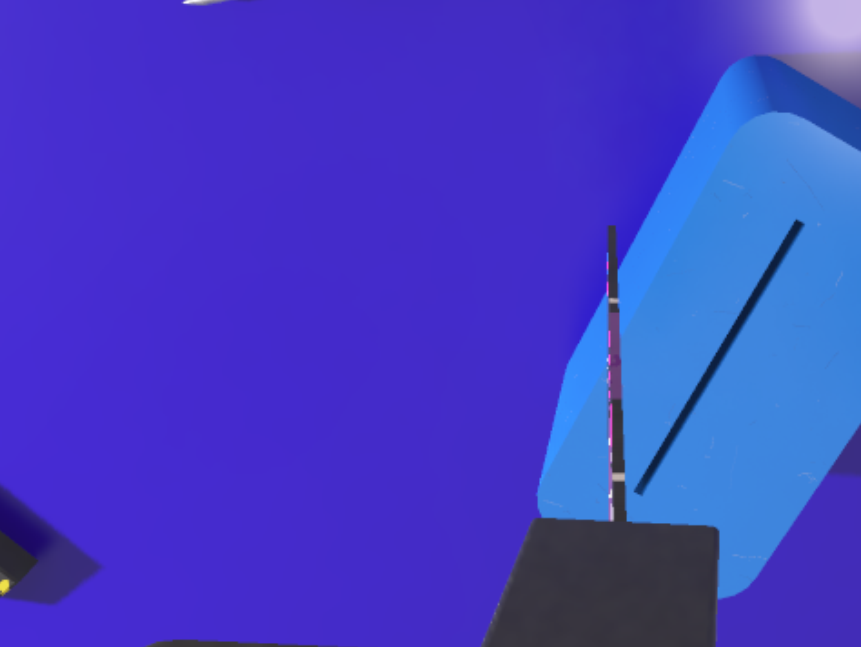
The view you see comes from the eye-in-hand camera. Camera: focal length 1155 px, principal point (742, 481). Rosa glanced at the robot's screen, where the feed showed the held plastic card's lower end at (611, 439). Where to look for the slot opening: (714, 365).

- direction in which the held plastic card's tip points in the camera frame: [-0.10, -0.56, 0.82]
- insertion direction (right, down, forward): [-0.04, -0.48, 0.87]
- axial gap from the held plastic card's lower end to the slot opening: 50.8 mm
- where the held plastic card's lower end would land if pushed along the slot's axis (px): (630, 294)

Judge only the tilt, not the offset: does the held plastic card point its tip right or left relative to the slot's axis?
left

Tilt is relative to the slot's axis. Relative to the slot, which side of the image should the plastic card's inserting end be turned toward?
Right

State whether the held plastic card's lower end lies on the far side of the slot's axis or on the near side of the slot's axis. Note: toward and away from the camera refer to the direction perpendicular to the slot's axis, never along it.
near side

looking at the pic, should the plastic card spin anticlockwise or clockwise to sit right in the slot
clockwise

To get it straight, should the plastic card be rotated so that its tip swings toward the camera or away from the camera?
Away from the camera

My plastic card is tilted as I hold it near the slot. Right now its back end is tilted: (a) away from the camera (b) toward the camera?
a

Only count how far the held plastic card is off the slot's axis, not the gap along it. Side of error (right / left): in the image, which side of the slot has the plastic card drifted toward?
Left

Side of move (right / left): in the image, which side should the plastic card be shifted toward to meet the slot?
Right
